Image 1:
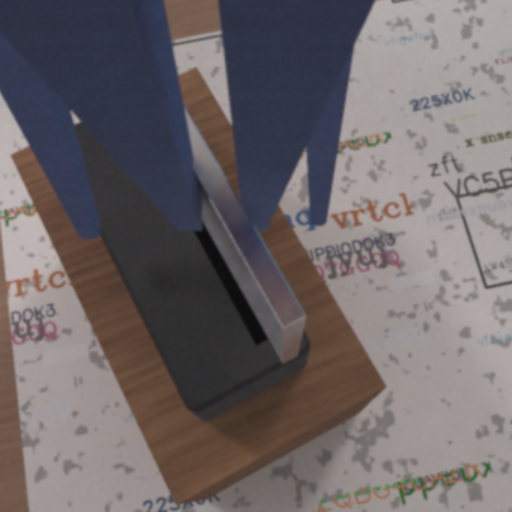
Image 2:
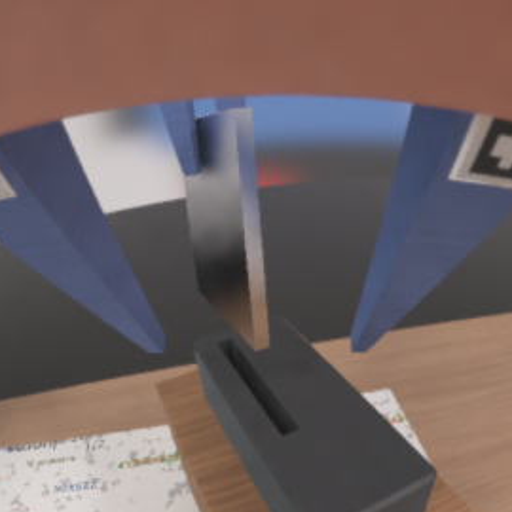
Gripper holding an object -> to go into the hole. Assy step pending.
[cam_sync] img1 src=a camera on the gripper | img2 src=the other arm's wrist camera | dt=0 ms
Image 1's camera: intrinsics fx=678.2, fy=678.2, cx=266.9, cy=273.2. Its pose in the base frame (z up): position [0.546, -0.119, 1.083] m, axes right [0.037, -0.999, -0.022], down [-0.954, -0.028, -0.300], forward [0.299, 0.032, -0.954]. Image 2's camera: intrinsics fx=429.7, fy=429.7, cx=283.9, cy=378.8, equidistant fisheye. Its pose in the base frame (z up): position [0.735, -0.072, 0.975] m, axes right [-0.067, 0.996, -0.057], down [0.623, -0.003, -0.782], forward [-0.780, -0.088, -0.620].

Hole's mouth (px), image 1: (219, 258)
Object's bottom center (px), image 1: (238, 268)
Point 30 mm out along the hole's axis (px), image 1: (210, 223)
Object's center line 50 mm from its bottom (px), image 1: (223, 214)
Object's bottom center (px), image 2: (228, 314)
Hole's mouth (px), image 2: (252, 380)
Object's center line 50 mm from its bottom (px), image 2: (212, 174)
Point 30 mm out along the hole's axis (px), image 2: (243, 307)
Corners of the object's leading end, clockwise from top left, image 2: (198, 291), (209, 288), (269, 347), (255, 351)
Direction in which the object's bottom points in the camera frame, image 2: [0.05, 0.83, 0.55]
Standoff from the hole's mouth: 21.7 mm
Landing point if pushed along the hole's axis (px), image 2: (235, 363)
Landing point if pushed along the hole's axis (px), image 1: (242, 289)

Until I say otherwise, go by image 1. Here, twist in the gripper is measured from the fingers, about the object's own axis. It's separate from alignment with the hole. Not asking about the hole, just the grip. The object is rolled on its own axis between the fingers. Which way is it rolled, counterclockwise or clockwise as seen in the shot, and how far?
Counterclockwise, 29°

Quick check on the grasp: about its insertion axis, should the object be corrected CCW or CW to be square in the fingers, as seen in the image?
CW

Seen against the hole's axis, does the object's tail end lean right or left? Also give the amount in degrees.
Left, 1°

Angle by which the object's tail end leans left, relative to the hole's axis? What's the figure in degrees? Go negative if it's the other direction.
1

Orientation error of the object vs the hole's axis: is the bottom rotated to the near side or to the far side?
Far side

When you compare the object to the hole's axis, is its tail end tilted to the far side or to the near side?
Near side

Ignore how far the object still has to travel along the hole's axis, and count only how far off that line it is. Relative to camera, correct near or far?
Far

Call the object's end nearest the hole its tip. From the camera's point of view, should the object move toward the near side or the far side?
Toward the far side.

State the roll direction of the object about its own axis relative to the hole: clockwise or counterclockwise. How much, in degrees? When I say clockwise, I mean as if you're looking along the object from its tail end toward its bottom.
Counterclockwise, 1°

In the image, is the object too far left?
No

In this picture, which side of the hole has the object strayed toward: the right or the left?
It has strayed toward the right.

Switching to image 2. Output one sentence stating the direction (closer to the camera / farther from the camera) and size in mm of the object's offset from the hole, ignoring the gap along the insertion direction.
The object is 11.7 mm farther from the camera.
